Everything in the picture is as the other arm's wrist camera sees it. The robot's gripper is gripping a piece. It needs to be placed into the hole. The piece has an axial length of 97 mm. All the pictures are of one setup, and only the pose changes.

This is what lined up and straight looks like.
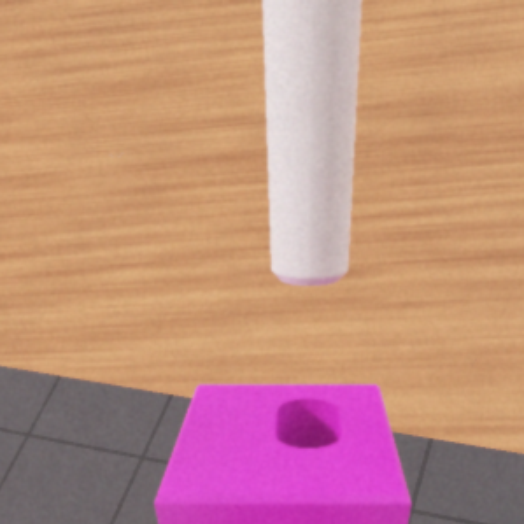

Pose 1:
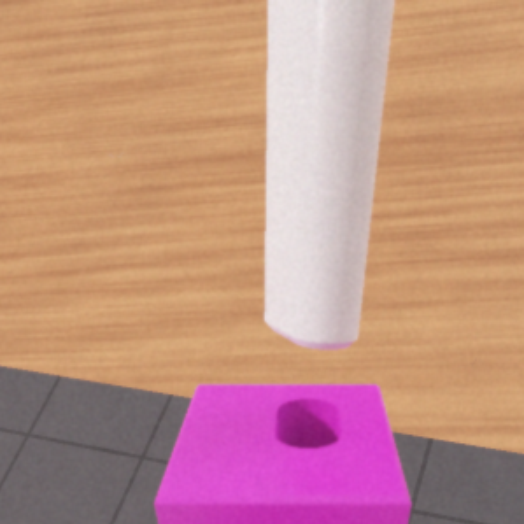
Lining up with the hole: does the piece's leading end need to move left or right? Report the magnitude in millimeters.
Left, 0.1 mm

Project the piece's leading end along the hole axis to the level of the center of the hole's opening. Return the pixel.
[308, 421]

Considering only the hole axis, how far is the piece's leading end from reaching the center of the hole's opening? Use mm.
10.0 mm

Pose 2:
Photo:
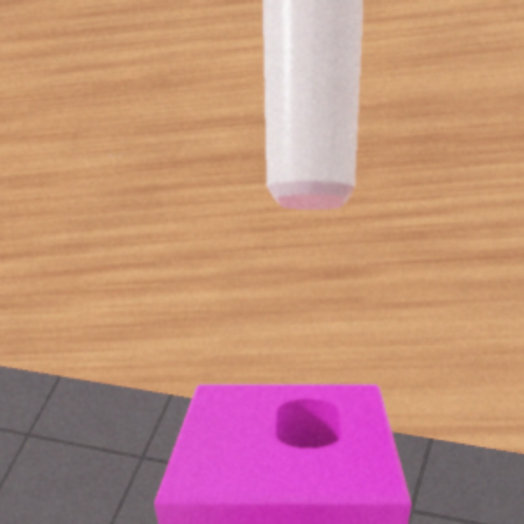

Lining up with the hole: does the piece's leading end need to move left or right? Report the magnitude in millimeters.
Left, 0.1 mm

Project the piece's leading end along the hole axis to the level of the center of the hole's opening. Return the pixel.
[308, 433]

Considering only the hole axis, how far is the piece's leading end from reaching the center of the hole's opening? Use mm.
22.4 mm

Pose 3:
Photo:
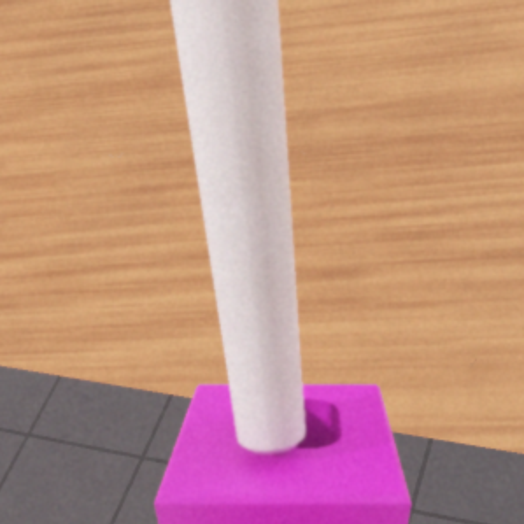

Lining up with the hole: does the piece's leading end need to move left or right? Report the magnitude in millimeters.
Right, 4.4 mm

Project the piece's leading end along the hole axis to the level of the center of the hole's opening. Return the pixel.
[272, 438]

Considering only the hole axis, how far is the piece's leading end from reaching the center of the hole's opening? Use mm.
1.2 mm

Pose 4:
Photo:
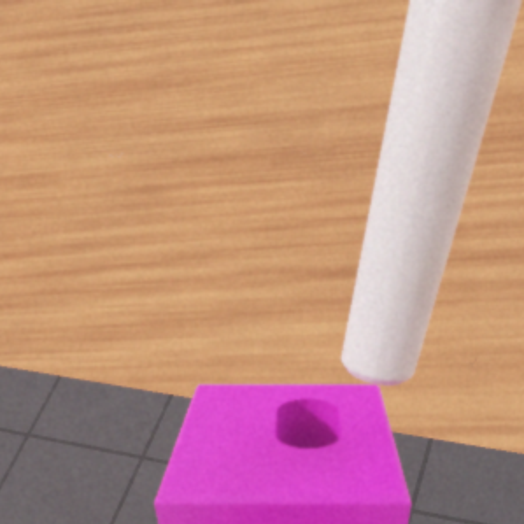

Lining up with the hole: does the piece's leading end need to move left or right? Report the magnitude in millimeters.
Left, 8.1 mm

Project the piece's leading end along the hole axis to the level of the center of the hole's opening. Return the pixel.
[372, 440]

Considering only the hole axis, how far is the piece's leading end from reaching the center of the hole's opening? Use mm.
8.9 mm

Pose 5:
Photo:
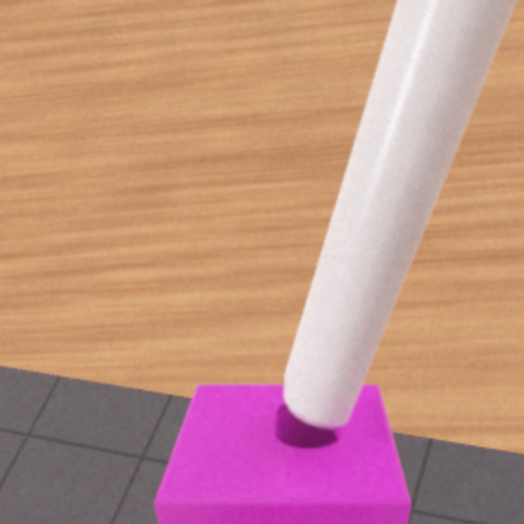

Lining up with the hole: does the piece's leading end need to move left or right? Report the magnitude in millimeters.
Left, 0.6 mm

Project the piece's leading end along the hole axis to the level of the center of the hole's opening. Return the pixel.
[313, 431]

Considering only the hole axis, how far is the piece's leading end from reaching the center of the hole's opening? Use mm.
3.5 mm

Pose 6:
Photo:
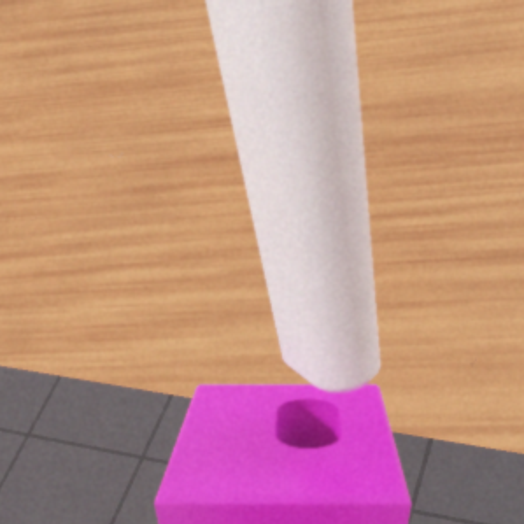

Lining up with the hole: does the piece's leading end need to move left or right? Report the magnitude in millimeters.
Left, 2.5 mm

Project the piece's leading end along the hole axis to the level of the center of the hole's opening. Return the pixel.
[328, 433]

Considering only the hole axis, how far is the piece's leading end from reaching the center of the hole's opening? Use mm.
7.7 mm

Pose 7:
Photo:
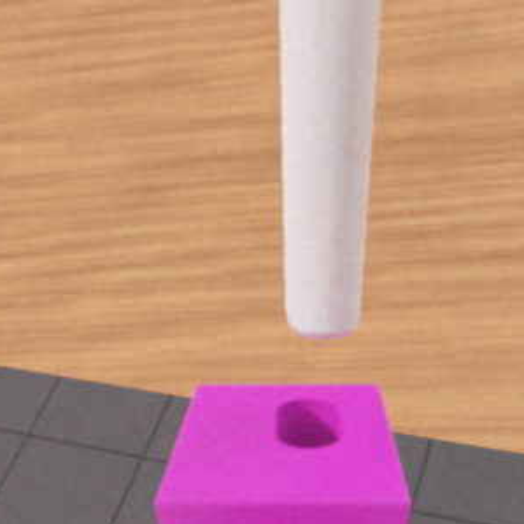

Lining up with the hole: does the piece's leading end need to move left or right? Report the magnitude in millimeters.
Left, 1.4 mm

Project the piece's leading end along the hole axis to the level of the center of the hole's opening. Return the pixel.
[318, 418]

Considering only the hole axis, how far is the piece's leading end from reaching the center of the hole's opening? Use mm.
11.3 mm
